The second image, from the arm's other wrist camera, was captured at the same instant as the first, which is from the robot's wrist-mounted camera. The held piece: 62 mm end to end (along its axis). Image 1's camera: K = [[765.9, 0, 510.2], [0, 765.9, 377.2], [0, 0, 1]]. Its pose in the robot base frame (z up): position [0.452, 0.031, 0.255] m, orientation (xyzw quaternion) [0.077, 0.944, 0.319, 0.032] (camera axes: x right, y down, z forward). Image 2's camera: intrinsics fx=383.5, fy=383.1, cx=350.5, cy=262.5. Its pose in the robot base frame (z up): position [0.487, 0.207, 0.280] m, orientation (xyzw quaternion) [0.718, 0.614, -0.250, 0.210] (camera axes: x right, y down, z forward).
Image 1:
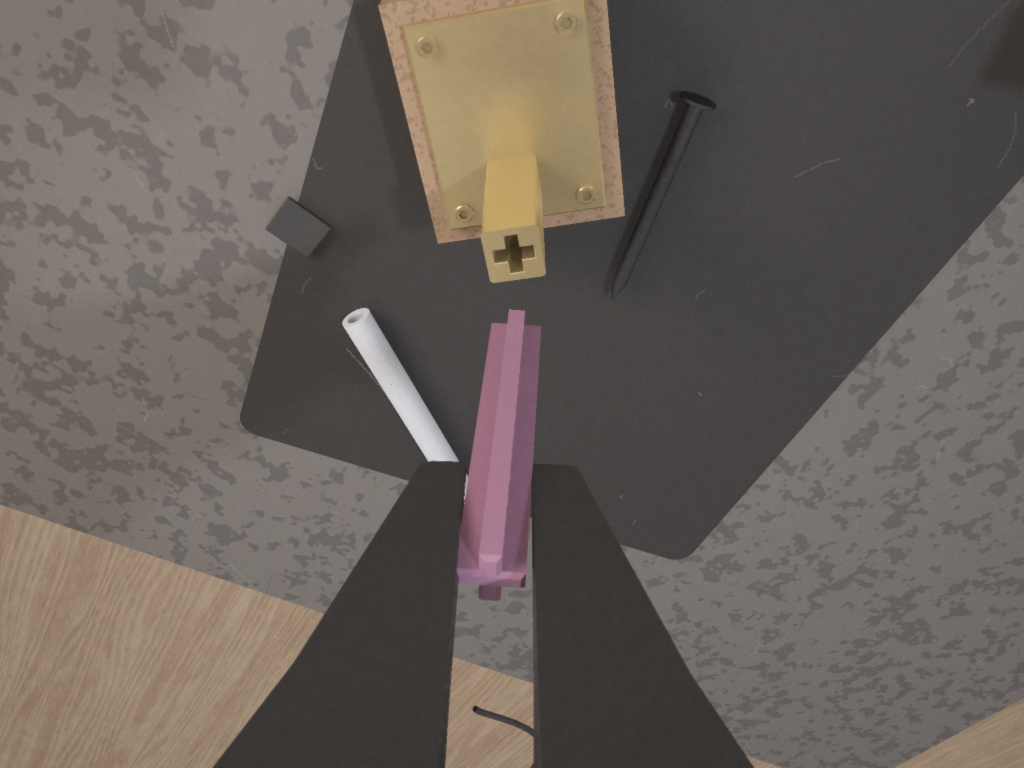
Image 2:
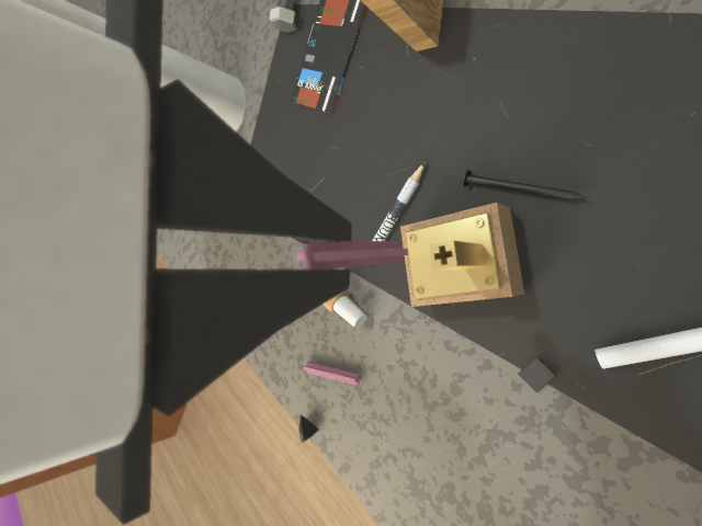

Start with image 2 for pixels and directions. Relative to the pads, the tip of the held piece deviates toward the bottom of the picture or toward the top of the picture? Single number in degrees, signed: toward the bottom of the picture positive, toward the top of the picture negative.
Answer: -3
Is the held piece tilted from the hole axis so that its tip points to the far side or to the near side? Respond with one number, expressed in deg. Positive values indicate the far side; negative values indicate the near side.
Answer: +1
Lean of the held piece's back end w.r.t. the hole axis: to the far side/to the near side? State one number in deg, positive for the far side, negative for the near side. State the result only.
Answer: -1
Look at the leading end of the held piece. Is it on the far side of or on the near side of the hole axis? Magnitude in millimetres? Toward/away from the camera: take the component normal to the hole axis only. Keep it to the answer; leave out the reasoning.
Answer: far side, 4 mm
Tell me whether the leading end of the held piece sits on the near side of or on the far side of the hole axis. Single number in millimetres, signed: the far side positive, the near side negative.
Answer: +4
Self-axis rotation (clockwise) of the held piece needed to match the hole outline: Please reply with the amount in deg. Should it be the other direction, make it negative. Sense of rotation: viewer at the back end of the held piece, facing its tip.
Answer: -11
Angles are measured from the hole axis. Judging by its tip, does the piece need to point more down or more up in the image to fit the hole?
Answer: down
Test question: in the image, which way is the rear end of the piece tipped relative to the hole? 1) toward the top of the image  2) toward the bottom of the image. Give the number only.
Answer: 2
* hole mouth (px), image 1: [513, 254]
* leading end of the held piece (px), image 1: [516, 328]
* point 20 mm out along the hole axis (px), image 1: [513, 297]
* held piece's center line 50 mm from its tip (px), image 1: [496, 516]
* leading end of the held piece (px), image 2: [399, 251]
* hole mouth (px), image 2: [442, 255]
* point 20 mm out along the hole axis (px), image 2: [425, 254]
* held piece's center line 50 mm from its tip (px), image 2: [328, 255]
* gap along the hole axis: 39 mm
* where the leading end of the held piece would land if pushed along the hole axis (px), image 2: [436, 253]
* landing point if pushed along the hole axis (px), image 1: [517, 239]
